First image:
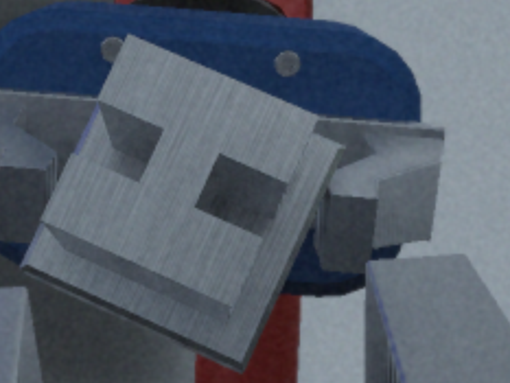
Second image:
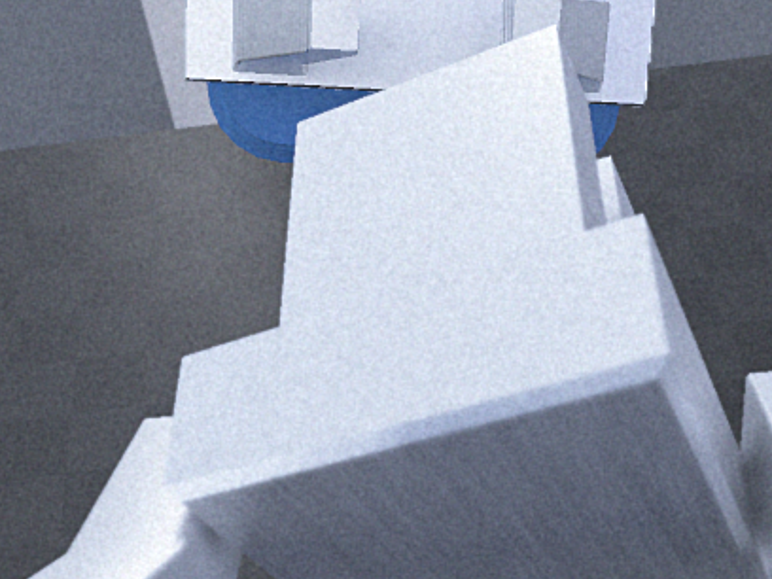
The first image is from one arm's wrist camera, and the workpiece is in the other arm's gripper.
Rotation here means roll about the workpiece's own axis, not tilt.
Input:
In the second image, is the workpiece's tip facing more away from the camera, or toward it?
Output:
Away
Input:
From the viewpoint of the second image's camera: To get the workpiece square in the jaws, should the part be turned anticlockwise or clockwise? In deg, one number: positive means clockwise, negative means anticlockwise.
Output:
19
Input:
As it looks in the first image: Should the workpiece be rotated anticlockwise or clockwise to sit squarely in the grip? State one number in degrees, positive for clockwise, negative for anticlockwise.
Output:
-19
